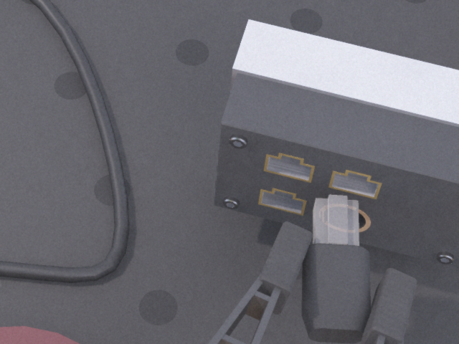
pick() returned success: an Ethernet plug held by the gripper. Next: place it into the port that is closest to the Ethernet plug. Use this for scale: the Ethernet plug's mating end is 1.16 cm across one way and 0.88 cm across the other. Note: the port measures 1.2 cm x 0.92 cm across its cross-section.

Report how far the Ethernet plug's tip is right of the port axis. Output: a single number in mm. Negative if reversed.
-3.9

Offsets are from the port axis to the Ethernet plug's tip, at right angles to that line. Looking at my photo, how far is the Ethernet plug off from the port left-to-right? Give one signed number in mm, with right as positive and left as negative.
-3.9 mm

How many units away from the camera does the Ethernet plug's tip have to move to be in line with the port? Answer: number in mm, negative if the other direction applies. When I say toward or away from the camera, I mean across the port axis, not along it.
-3.1

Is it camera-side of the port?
No.
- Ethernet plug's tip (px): [335, 204]
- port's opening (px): [354, 185]
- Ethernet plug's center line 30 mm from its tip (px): [336, 304]
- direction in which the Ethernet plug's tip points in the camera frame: [0.05, -0.85, 0.52]

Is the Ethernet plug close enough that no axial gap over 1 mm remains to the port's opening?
no
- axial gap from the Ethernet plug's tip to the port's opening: 5.7 mm
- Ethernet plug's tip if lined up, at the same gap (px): [350, 202]
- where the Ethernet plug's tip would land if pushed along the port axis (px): [339, 187]
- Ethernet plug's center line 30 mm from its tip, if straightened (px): [312, 300]
